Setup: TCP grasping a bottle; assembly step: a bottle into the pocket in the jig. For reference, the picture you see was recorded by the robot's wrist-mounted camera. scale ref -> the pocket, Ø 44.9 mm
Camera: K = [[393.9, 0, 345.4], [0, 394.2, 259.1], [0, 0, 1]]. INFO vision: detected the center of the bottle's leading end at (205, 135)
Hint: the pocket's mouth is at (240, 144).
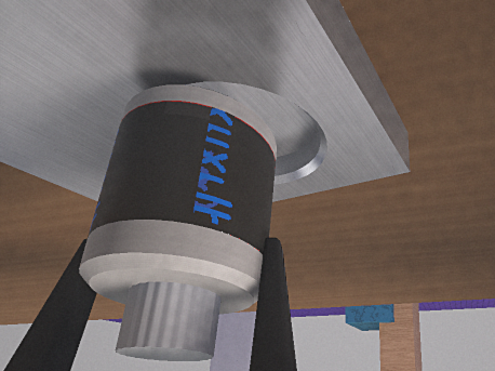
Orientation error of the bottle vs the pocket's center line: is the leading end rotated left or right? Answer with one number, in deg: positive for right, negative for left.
2

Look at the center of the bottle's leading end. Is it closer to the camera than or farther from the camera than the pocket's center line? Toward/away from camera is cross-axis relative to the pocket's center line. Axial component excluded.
closer

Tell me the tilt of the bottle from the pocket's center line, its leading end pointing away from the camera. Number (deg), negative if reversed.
5

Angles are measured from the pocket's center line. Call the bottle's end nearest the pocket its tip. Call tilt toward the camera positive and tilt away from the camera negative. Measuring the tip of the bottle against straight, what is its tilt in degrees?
-5°

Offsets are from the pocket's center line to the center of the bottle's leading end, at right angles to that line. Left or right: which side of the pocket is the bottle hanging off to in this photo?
left

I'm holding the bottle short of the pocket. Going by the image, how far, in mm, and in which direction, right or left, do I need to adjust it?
9.1 mm, right

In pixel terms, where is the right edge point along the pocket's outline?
(317, 158)

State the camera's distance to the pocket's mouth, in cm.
12.0 cm

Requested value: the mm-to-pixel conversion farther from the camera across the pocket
1.9

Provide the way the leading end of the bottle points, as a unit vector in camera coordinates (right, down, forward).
[0.00, -0.92, 0.38]

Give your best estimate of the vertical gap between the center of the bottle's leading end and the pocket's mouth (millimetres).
6.0 mm

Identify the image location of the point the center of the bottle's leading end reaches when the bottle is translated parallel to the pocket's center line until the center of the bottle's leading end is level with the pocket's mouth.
(207, 114)

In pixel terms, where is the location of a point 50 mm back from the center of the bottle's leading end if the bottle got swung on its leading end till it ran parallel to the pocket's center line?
(179, 341)
